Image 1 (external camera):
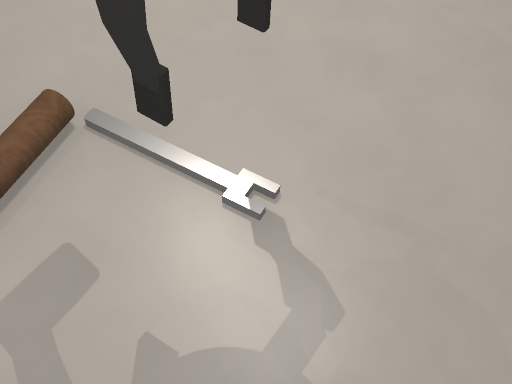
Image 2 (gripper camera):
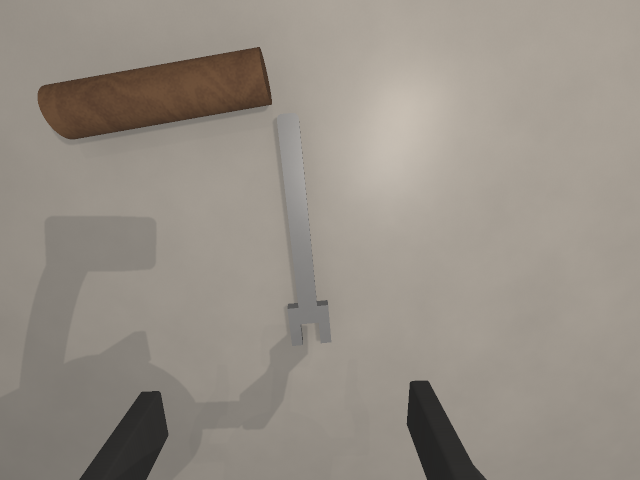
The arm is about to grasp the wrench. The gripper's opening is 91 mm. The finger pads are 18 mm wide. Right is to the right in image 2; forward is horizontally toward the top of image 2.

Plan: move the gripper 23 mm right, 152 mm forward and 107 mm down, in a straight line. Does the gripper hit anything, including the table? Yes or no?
Yes

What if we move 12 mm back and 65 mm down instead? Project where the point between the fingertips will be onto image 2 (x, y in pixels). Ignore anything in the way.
(295, 337)

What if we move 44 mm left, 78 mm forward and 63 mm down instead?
(204, 183)
